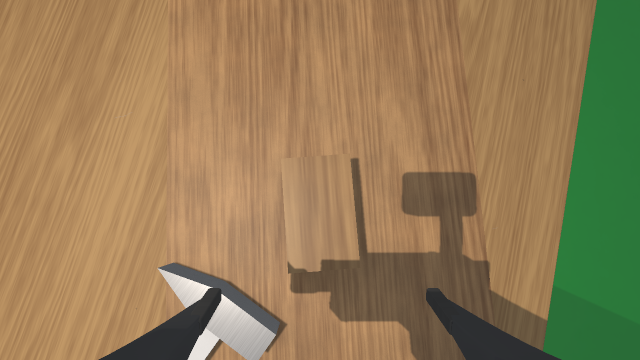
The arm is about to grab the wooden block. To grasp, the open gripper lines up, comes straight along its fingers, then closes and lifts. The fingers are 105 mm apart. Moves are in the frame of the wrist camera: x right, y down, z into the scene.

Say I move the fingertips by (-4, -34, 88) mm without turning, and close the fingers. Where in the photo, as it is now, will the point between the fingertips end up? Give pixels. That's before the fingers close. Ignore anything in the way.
(318, 210)

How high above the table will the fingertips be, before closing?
55 mm

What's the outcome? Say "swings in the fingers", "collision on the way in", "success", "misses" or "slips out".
misses

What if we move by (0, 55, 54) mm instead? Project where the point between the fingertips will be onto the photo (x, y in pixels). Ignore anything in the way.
(323, 343)

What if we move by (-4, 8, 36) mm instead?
(316, 284)

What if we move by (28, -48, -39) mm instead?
(398, 208)
